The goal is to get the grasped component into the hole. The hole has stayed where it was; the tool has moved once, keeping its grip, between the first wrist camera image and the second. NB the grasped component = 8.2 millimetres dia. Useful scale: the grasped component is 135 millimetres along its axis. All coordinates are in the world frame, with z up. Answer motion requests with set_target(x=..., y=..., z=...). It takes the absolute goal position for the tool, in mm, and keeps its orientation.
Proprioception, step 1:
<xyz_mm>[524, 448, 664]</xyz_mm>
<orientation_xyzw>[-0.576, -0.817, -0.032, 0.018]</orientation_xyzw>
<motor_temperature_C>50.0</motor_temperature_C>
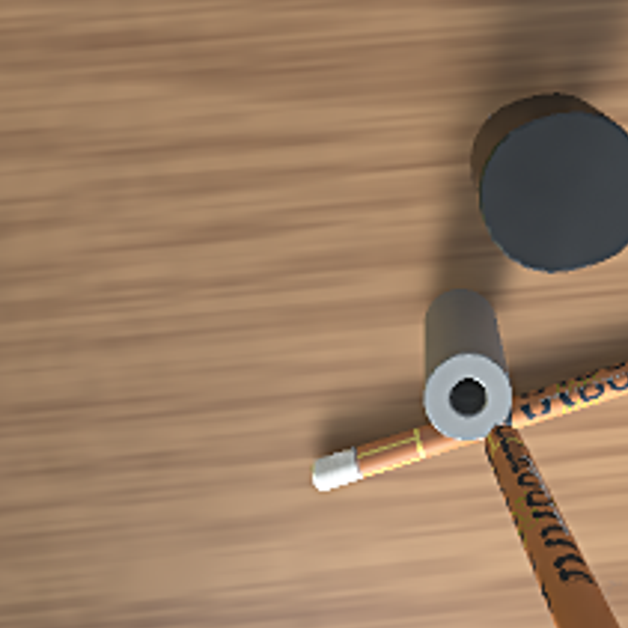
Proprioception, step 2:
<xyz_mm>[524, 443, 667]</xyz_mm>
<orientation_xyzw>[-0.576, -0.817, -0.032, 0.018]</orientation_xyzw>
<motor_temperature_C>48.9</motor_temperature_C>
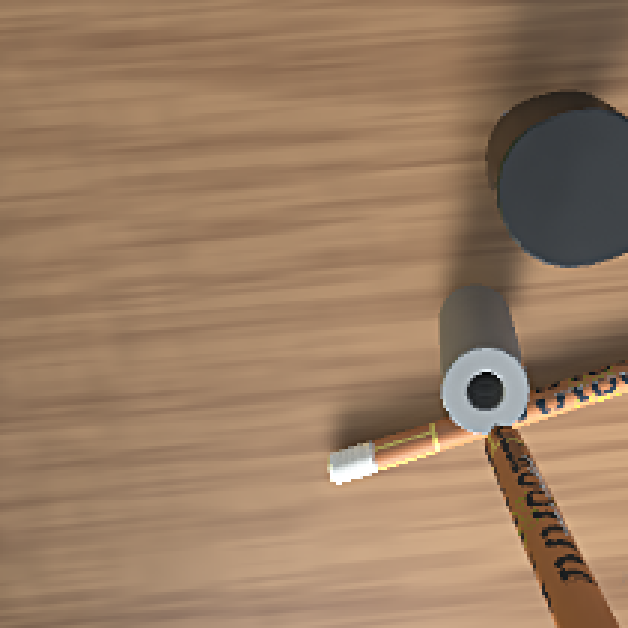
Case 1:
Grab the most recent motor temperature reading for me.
48.9 C
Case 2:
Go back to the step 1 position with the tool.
set_target(x=524, y=448, z=664)
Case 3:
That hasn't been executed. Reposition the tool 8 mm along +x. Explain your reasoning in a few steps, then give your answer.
Now at [524, 443, 667]
Move by [8, 0, 0]
x: 524 + 8 = 532
y: 443 + 0 = 443
z: 667 + 0 = 667
Answer: set_target(x=532, y=443, z=667)
